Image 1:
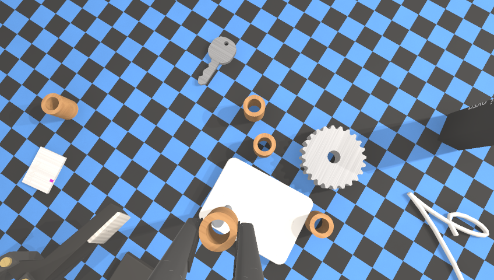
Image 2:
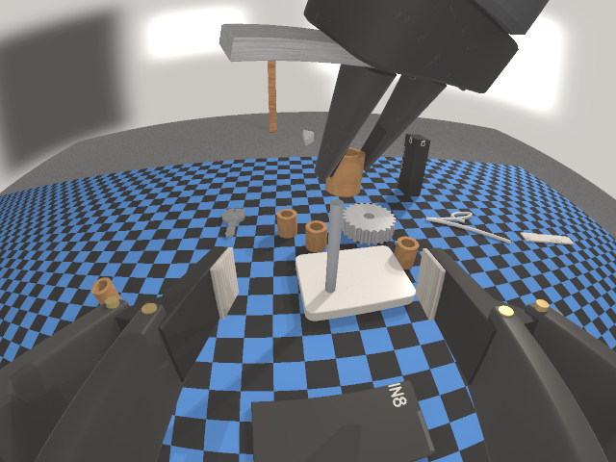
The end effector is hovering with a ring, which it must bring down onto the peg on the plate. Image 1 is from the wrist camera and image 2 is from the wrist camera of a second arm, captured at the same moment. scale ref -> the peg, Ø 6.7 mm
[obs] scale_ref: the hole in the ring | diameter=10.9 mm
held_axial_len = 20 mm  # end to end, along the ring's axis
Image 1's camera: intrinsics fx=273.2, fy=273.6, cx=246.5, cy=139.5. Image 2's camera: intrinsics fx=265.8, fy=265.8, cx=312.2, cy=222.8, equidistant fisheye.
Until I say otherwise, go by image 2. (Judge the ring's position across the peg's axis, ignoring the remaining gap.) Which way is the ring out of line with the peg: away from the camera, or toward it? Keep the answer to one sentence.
It is out of line away from the camera.
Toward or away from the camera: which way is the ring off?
Away from the camera
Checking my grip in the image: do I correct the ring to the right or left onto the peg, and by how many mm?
Left, 2.4 mm
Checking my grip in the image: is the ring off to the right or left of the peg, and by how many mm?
Right, 2.4 mm
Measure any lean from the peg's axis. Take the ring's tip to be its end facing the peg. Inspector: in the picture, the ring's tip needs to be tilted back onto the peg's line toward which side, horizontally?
Right
